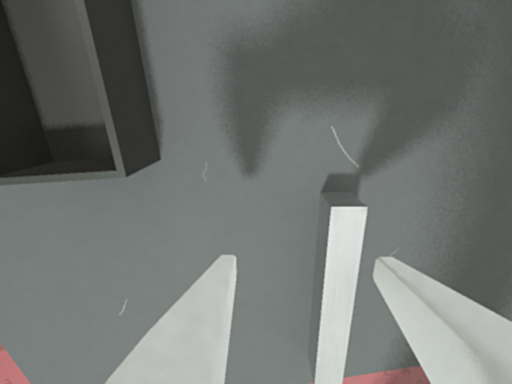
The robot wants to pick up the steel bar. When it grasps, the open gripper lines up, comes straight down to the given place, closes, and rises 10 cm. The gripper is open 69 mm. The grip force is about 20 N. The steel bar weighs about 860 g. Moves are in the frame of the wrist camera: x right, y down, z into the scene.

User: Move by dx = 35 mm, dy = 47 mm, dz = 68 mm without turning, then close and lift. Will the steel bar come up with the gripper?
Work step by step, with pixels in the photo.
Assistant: Open fingertips: [288, 299] and [377, 300]
Their height above the table: 20 mm
Way in: clear.
The fingers overlap it by 10 mm from their tips.
Width at the pads: 22 mm
Once gripped, the pads press on it head-on.
Weight: about 860 g
Center of mass: [331, 296], 1 mm horizontally from the middle of where it's gripped
The pads can hold that.
Answer: Yes
